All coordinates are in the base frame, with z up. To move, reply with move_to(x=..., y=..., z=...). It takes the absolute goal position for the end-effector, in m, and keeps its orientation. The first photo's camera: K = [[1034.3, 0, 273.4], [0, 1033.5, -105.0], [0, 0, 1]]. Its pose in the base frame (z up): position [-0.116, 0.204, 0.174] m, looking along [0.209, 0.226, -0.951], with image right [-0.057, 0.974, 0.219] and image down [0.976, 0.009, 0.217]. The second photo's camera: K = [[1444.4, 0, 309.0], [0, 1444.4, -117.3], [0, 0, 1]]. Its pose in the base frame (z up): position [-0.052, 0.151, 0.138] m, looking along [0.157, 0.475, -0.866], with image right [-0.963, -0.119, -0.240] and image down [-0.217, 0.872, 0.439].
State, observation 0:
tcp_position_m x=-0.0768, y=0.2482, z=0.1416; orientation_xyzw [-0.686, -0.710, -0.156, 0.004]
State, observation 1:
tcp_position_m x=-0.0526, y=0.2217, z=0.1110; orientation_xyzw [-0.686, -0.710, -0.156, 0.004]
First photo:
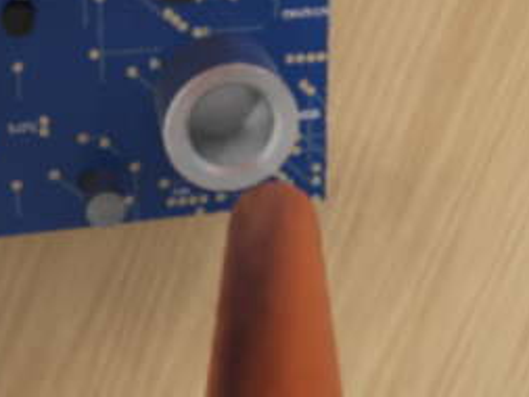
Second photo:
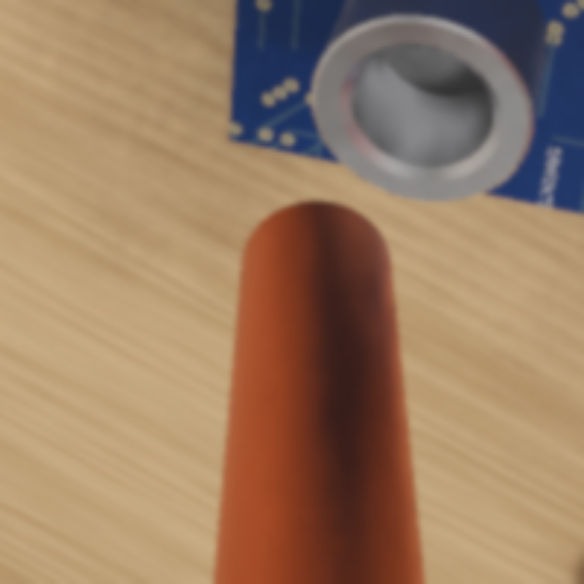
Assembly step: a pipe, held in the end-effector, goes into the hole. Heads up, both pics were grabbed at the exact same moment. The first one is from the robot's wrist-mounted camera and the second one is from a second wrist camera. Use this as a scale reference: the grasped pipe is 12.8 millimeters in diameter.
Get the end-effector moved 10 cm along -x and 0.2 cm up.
move_to(x=-0.1526, y=0.2217, z=0.1130)
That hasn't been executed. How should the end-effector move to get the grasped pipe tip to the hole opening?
move_to(x=-0.0574, y=0.2196, z=0.0893)
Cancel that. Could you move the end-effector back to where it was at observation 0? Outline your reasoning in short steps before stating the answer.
Now at x=-0.0526, y=0.2217, z=0.1110
Move by x=-0.0242, y=0.0265, z=0.0306
x: -0.0526 - 0.0242 = -0.0768
y: 0.2217 + 0.0265 = 0.2482
z: 0.1110 + 0.0306 = 0.1416
Final answer: move_to(x=-0.0768, y=0.2482, z=0.1416)
